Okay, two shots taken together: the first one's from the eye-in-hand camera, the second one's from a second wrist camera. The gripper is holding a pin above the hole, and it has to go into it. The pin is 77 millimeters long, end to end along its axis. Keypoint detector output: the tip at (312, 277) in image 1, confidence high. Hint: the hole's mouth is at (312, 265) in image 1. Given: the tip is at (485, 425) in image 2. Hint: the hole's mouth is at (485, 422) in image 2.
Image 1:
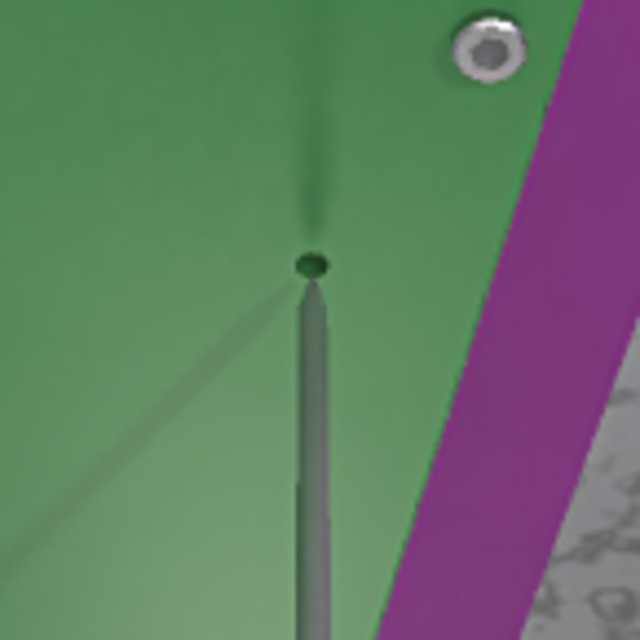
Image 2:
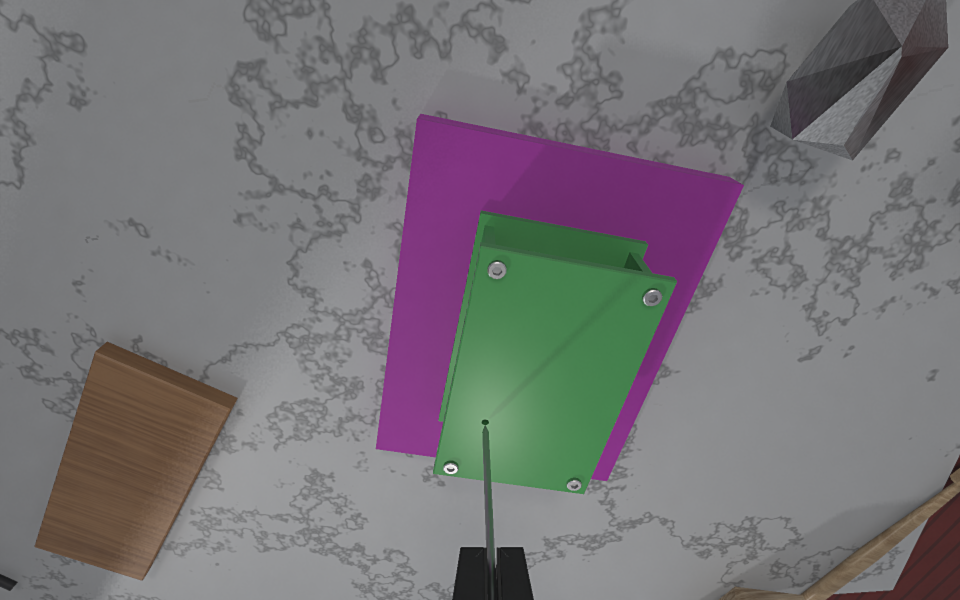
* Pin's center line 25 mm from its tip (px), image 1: (313, 572)
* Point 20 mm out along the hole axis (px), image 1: (318, 479)
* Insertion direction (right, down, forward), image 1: [0.00, -0.48, 0.88]
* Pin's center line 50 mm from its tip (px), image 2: (491, 572)
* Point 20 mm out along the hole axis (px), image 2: (485, 471)
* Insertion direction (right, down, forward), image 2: [0.00, -0.48, 0.88]
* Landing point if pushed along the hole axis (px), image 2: (485, 422)
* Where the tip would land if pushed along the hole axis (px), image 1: (312, 265)
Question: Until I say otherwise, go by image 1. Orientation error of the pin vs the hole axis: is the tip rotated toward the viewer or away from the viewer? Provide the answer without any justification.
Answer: Toward
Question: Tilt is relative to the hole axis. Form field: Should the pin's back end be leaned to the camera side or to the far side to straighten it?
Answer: The back end should be leaned 2.9° to the camera side.
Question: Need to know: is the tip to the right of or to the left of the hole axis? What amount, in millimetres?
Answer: 0.0 mm
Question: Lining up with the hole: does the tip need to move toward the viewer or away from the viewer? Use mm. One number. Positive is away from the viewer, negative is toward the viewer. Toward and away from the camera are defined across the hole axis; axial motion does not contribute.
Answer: 0.1
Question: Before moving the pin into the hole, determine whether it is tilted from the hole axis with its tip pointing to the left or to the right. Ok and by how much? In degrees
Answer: Right, 1.1°
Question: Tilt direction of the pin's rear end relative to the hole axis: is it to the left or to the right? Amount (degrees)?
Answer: Left, 1.1°
